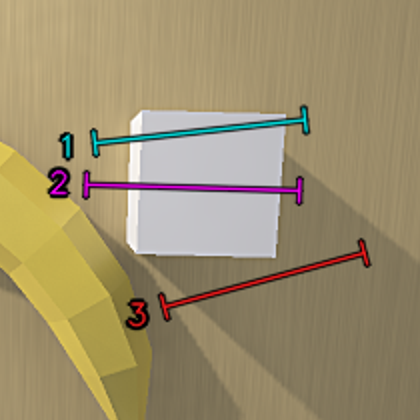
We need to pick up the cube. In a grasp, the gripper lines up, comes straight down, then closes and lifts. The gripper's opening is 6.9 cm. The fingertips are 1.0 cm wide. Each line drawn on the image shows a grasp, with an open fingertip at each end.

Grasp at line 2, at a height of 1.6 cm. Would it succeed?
Yes
